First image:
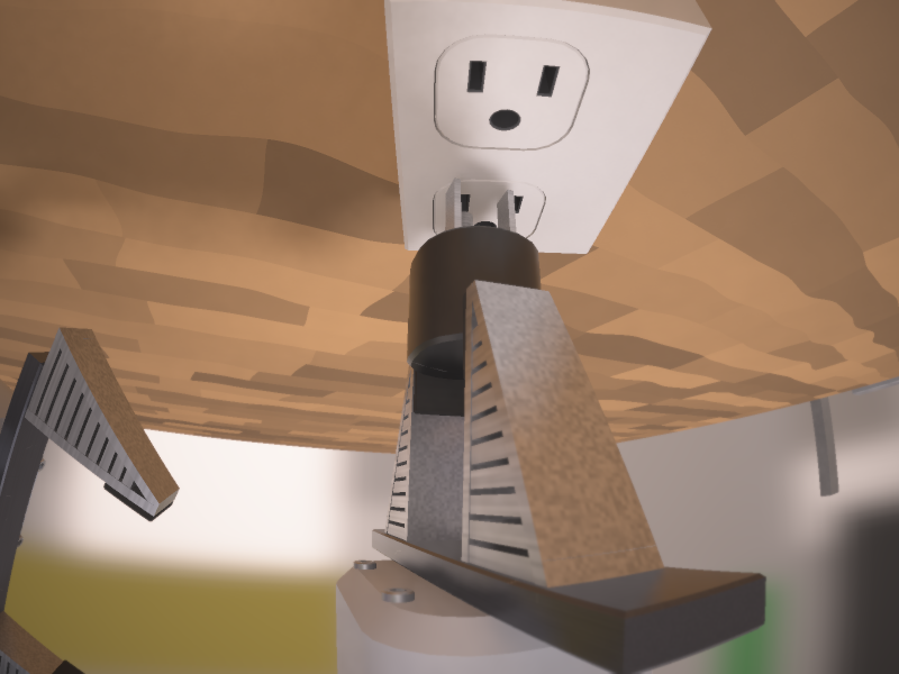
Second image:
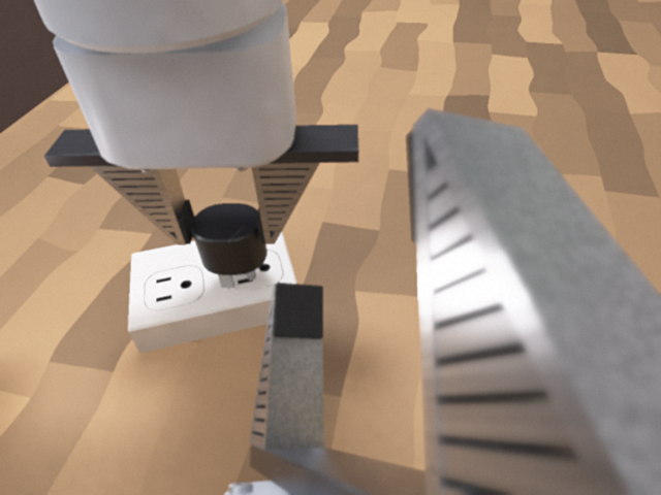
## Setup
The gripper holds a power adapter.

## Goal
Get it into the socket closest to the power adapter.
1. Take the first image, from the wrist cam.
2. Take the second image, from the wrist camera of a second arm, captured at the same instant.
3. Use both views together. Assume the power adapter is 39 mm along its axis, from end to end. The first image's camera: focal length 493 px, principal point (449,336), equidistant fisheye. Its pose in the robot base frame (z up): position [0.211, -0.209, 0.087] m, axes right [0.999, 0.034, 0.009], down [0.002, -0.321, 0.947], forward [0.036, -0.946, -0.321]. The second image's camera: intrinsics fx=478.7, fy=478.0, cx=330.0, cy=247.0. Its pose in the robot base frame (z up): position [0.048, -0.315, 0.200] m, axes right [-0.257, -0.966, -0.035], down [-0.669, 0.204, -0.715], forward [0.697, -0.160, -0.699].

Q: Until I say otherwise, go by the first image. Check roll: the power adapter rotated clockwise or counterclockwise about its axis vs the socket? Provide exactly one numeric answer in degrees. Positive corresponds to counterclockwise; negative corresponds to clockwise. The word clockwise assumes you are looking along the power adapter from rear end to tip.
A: -16.0
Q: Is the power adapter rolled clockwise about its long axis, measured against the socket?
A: Yes
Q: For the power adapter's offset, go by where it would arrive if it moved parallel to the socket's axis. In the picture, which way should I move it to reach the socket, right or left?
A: right
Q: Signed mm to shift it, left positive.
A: -3.7 mm
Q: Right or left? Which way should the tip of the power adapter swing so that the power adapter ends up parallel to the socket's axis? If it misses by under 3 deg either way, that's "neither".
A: neither
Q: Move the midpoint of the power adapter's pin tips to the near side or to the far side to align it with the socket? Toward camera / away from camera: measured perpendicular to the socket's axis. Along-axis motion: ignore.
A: Far side
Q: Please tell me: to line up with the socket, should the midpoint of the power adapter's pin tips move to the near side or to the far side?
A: Far side
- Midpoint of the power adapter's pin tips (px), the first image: (471,202)
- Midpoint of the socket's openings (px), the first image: (487,215)
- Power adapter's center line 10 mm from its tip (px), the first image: (472,238)
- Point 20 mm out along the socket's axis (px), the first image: (490,287)
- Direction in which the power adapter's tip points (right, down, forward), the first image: [0.00, -0.95, 0.33]
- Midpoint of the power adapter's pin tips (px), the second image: (240,277)
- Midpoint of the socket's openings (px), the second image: (253,269)
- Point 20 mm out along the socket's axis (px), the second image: (247,242)
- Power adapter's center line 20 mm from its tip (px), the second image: (233,250)
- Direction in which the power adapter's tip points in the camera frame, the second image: [0.04, 0.70, 0.71]
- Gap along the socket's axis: 1.2 mm
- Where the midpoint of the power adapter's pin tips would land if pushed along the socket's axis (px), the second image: (240,279)
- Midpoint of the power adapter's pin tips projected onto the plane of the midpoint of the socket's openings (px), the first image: (471,198)
